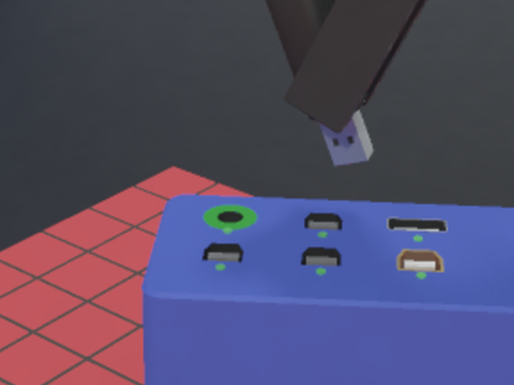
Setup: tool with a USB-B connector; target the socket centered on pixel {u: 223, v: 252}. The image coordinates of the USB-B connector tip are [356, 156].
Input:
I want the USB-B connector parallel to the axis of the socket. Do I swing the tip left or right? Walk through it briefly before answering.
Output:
Tip at [356, 156]
30 mm back along its center line: [312, 33]
If it were straight, that would be at [362, 28]
The difference has a component of 49.6 px left
At about 4.71 px/mm, that's 49.6 / 4.71 = 10.5 mm
Its back end leans asin(10.5 / 30) = 20° that way, so its tip points right
Answer: left

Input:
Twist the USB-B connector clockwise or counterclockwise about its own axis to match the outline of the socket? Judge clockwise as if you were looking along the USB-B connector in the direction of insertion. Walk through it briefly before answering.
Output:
Across its tip, its midline runs from [339, 158] to [372, 153]
Matched to the socket, that would run from [339, 161] to [373, 151]
So it's rolled about 17° clockwise
Answer: counterclockwise

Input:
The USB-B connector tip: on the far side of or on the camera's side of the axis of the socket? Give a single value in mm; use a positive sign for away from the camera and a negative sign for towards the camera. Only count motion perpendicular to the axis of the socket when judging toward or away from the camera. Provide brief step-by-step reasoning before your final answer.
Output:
Tip at [356, 156], socket at [223, 252]
Gap along the axis ≈ 12.5 mm
Pushed straight in, it lands at [353, 206]
Its miss has a component of 48.8 px away from the camera
Scale that way ≈ 2.19 px/mm
Offset = 48.8 / 2.19 = 22.3 mm
Answer: 22.3

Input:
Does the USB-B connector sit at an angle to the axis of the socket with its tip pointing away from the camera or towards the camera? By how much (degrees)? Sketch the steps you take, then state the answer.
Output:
If it were straight, the USB-B connector would be seen about 65° from end-on
It's seen about 67° from end-on
Its back end leans 67 - 65 = 2° away from the camera, so its tip points towards the camera
Answer: 2° towards

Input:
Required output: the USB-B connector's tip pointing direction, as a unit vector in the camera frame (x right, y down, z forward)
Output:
[0.32, 0.88, 0.35]

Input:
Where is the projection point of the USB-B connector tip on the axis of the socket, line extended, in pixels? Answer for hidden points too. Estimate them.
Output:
[223, 198]
